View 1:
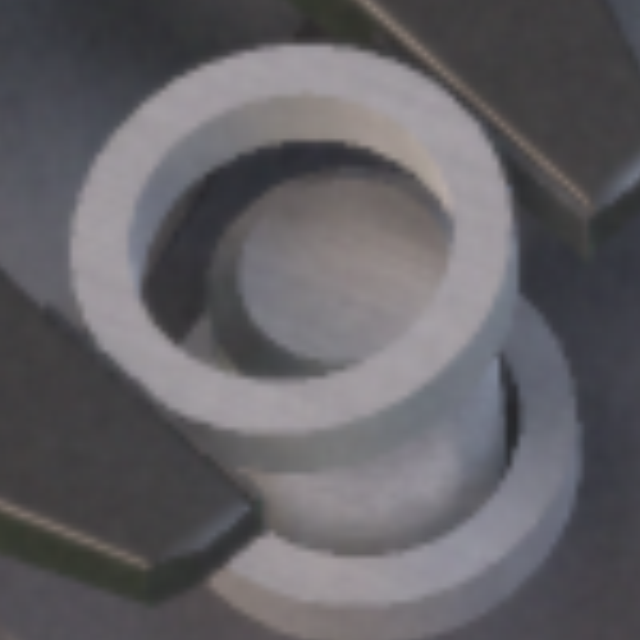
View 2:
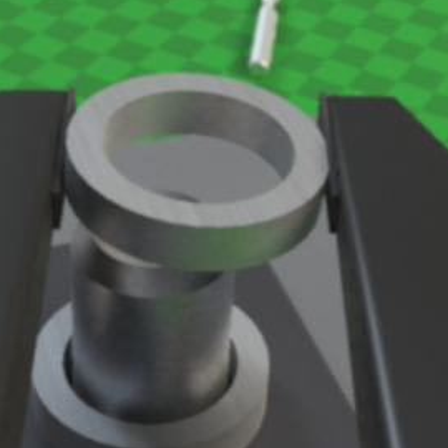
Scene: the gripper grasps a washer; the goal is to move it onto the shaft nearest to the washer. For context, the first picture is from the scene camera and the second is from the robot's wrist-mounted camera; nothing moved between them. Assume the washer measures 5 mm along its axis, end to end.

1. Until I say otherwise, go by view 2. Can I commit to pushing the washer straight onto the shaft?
Not yet. Swing the washer's top 4° to the left, pivoting on its bottom. Move the washer 3.6 mm to the left and 0.7 mm toward the viewer. Then guide it straight on.

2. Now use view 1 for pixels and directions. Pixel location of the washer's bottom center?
(302, 280)

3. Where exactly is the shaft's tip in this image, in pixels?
(345, 270)

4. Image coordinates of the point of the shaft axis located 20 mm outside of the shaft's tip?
(319, 84)

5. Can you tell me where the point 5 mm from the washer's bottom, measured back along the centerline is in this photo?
(291, 238)

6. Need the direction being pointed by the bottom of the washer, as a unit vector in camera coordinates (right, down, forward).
[0.03, 0.50, 0.86]

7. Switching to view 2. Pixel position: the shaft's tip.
(154, 226)

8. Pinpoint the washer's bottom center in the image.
(193, 188)

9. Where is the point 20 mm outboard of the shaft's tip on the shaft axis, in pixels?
(158, 48)

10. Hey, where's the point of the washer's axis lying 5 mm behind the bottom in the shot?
(198, 145)

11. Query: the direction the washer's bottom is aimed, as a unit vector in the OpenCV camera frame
[-0.12, 0.84, 0.54]

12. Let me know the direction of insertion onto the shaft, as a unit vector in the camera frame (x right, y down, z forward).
[-0.05, 0.84, 0.54]

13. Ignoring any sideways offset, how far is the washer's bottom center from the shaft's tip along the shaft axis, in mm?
4.1 mm

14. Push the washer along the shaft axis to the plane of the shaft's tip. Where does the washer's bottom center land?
(192, 222)

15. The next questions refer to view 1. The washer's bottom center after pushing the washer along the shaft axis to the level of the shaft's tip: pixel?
(307, 317)

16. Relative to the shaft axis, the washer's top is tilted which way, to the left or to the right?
left

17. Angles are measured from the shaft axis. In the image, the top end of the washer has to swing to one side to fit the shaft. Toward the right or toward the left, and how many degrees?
Toward the right, 3°
